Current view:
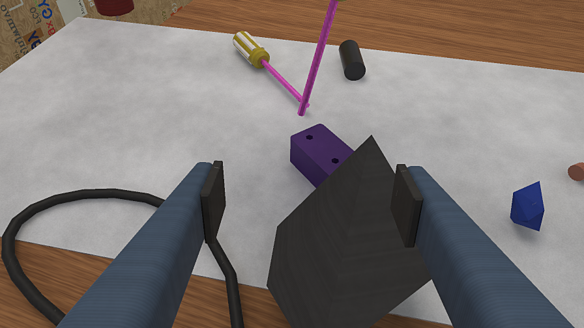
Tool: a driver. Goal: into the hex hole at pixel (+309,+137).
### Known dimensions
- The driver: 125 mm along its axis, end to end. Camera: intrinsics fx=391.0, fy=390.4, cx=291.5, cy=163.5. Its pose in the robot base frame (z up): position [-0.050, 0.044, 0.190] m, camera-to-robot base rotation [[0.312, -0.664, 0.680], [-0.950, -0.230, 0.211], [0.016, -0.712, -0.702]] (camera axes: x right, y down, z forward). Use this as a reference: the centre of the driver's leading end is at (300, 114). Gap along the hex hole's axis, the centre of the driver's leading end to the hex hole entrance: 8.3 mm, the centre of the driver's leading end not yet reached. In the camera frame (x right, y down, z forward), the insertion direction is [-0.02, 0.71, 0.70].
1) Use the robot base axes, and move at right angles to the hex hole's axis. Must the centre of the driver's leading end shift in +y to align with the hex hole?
no
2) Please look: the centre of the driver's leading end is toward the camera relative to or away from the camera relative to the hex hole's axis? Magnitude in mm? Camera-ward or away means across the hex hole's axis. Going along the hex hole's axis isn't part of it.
away, 12.9 mm
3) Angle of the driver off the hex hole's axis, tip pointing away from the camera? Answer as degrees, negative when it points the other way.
-10
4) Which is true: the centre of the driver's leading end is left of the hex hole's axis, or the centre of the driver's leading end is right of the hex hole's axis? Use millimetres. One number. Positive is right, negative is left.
-6.7
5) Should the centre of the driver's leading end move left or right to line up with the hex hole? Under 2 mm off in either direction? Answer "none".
right
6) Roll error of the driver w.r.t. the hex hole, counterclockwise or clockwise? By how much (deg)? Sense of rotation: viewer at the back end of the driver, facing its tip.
Hard to tell from this view: probably between 12° clockwise and 37° counterclockwise. I'd look again from closer, or from another side.
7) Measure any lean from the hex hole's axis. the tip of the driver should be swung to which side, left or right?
right
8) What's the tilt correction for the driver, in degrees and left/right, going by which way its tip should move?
13° right
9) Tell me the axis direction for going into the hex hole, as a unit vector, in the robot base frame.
[0.00, 0.00, -1.00]
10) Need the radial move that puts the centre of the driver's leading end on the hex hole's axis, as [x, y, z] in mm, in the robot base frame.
[-10.8, -9.8, 0.0]
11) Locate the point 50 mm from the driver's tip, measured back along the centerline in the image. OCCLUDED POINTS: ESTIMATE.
(322, 42)
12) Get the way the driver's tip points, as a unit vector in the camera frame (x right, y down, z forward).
[-0.24, 0.79, 0.56]
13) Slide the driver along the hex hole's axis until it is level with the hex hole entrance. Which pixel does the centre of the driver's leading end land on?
(300, 124)
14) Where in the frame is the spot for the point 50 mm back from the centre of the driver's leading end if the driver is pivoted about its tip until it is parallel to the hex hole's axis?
(303, 45)
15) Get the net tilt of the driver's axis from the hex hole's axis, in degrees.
16°
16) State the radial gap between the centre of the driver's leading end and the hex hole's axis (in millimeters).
14.6 mm
